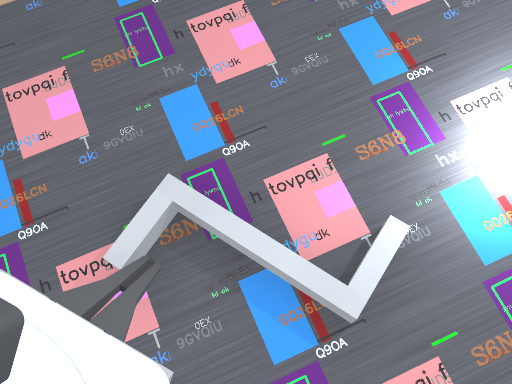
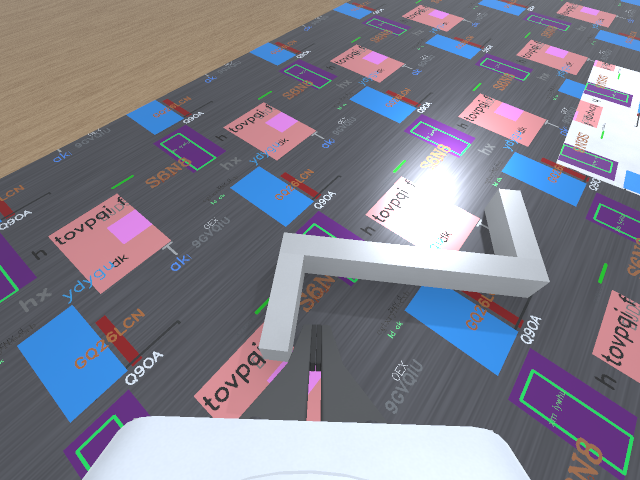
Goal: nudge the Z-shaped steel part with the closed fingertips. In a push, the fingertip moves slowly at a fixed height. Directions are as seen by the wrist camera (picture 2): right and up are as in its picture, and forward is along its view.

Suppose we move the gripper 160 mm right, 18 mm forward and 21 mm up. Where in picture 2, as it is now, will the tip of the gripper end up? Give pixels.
(592, 282)

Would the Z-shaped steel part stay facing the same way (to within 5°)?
Yes

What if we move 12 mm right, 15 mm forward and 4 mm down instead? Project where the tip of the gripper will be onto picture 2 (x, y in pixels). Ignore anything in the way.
(337, 328)

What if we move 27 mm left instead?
(264, 328)

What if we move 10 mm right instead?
(336, 328)
